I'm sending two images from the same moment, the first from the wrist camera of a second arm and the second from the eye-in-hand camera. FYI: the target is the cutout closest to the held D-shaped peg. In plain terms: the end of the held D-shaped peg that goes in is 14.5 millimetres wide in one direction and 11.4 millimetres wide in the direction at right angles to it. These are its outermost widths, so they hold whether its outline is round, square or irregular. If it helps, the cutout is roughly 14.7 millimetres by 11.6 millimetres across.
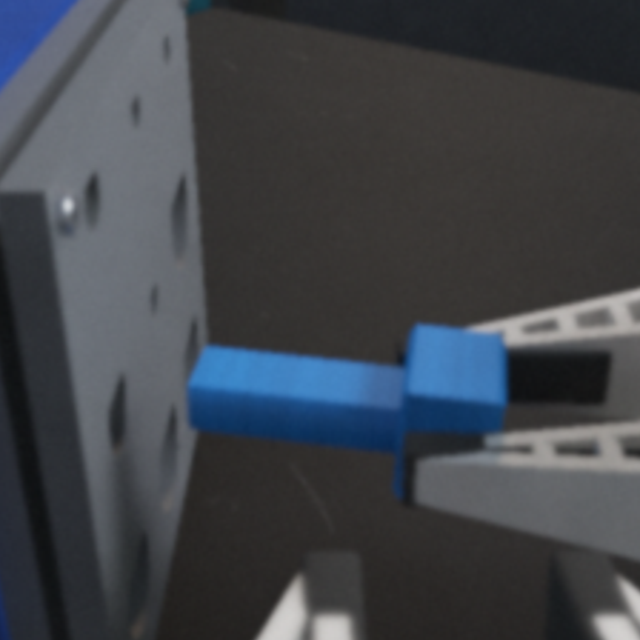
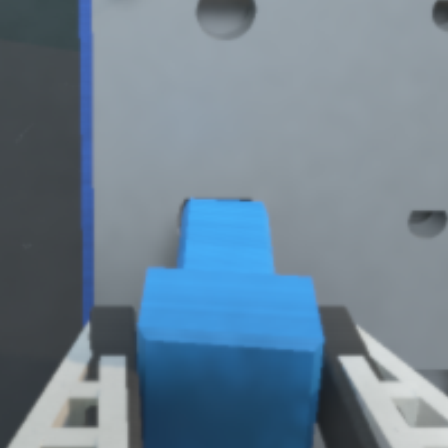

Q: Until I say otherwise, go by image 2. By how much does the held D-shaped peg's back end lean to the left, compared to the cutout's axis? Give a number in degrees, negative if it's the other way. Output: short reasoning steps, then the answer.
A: Tip at [224, 222]
30 mm back along its center line: [225, 320]
If it were straight, that would be at [253, 313]
The difference has a component of 29.3 px to the left
At about 7.47 px/mm, that's 29.3 / 7.47 = 3.9 mm
Its back end leans asin(3.9 / 30) = 7° that way, so its tip points to the right
Answer: 7
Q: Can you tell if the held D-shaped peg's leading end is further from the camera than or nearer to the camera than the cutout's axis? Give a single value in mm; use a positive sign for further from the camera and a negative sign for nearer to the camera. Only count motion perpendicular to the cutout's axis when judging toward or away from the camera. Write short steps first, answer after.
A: Image 2: tip at [224, 222], cutout at [217, 220]
Image 1: tip at [197, 386], cutout at [118, 411]
Let g be the gap along the axis, d the offset away from image 2's camera, and s the offset to the right in image 2
s ≈ 1.1 mm
In image 2 it looks 0.6 mm out along the axis: 0.42 g + 0.91 d - 0.01 s = 0.6
In image 1 it looks 12.8 mm out along the axis: 0.98 g + 0.16 d + 0.12 s = 12.8
Solving: g = 13.9 mm, d = -5.7 mm
Answer: -5.7
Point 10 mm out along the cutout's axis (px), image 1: [177, 411]
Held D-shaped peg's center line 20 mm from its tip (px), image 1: [317, 399]
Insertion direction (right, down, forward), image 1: [-1.00, -0.01, 0.02]
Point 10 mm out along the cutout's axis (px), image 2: [224, 243]
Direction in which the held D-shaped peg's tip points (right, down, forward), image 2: [0.12, -0.34, 0.93]
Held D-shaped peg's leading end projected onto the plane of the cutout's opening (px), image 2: [215, 192]
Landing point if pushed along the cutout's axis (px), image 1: [114, 385]
